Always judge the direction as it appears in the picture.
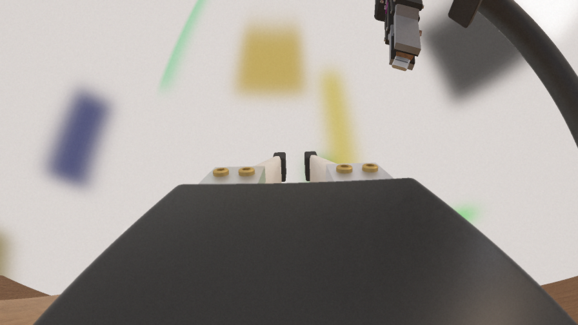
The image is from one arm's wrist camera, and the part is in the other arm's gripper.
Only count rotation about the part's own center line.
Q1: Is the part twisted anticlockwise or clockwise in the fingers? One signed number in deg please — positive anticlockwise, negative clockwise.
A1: +11
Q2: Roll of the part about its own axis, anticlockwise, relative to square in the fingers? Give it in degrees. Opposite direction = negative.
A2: +11
